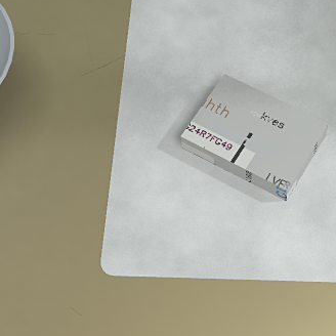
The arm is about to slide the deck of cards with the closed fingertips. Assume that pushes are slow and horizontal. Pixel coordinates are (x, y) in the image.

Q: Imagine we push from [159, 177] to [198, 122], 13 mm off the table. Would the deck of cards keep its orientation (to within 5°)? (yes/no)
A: no
